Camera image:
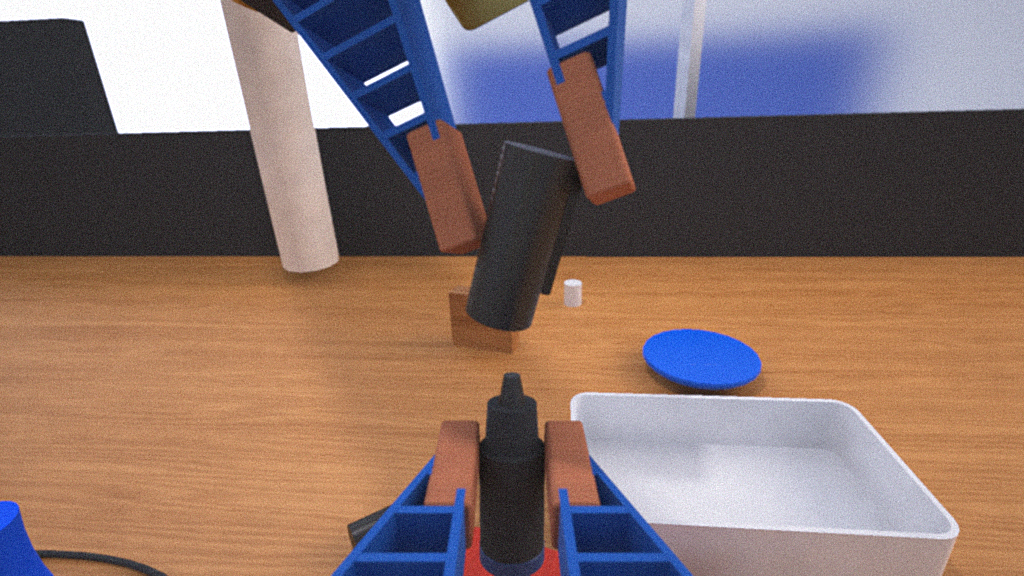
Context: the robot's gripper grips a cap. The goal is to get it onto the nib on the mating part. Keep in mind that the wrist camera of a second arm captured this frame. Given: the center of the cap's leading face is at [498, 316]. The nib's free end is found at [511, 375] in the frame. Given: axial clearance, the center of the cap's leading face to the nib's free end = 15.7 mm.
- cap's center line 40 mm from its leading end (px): [538, 162]
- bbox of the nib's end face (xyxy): [503, 372, 520, 377]
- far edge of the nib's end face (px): [511, 372]
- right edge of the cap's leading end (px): [531, 323]
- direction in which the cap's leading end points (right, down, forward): [-0.24, 0.92, 0.32]
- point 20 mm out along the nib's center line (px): [511, 300]
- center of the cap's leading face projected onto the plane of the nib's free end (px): [498, 374]
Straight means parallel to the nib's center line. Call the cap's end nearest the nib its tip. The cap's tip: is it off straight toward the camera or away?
Away, by 9°.
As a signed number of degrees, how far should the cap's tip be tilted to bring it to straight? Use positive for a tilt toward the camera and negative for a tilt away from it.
+9°
